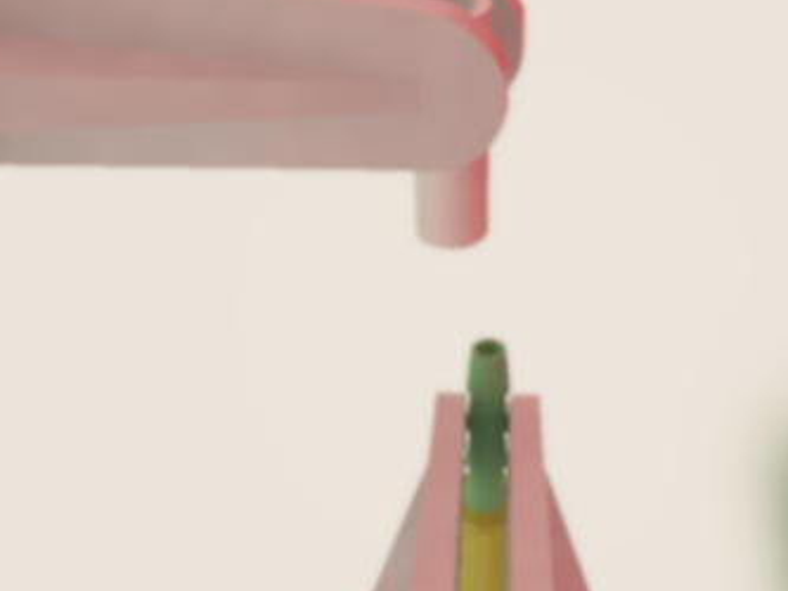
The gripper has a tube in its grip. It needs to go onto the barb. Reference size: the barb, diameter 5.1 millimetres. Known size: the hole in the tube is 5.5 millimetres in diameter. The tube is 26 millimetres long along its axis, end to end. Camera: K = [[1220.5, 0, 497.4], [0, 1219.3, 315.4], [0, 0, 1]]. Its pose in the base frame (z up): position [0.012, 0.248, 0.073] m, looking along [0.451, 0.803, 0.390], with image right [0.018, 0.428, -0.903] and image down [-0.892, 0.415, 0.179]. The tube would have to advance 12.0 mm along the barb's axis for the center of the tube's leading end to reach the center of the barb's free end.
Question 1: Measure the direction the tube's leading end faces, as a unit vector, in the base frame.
[-0.41, 0.82, 0.40]

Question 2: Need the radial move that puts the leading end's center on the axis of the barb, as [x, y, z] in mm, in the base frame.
[-4.7, -0.2, -4.8]

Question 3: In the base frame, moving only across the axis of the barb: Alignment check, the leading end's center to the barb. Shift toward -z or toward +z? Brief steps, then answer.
Move to the right ≈ 4.1 mm, along [0.02, 0.45, -0.89]
Move away from the viewer ≈ -5.3 mm, along [0.90, 0.38, 0.22]
z: 4.1 × -0.89 + -5.3 × 0.22 = -4.8 mm
Final answer: -z

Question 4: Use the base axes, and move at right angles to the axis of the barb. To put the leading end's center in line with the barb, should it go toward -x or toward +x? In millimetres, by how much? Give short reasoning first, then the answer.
Move to the right ≈ 4.1 mm, along [0.02, 0.45, -0.89]
Move away from the viewer ≈ -5.3 mm, along [0.90, 0.38, 0.22]
x: 4.1 × 0.02 + -5.3 × 0.9 = -4.7 mm
Final answer: 4.7 mm -x

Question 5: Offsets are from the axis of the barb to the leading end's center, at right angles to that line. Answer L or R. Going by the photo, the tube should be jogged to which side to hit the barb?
R

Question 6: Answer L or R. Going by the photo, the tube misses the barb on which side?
L

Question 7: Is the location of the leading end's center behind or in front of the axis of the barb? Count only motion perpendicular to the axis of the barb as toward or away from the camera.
Behind

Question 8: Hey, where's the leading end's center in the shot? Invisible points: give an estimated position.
[451, 230]

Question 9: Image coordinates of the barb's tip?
[488, 349]

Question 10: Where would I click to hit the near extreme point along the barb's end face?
[488, 360]

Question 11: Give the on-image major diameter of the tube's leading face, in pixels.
74

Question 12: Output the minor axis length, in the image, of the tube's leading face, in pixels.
43

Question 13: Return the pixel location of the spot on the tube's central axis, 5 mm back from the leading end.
[450, 191]

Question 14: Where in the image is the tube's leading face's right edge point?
[488, 230]

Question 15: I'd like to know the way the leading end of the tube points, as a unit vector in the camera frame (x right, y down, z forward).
[-0.01, 0.77, 0.63]

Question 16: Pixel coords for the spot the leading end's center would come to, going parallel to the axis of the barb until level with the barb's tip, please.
[451, 319]

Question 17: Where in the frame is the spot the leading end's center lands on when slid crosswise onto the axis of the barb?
[490, 258]
